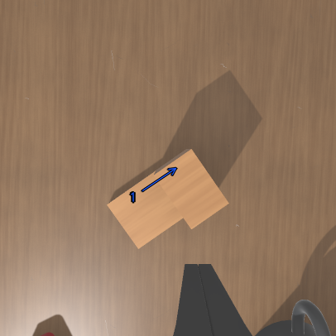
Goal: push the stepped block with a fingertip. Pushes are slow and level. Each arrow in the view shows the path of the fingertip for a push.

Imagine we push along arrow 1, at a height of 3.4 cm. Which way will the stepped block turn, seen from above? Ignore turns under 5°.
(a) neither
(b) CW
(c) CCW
b
